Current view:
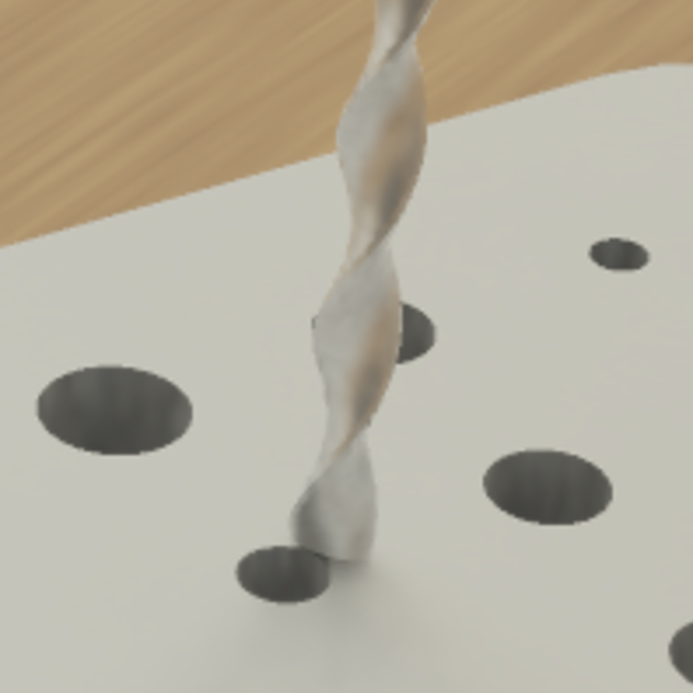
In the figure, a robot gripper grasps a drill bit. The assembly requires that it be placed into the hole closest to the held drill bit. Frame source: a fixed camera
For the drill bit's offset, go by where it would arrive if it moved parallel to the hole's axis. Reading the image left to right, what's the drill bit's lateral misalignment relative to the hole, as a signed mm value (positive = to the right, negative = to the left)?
+1.9 mm
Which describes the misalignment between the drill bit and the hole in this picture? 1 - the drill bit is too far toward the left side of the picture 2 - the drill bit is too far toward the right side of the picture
2
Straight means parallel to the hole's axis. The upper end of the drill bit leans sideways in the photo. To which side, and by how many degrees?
Right, 1.9°
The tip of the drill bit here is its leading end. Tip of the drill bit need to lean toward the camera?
No
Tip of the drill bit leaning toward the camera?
Yes
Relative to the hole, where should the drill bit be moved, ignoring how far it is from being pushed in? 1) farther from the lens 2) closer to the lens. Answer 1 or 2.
2
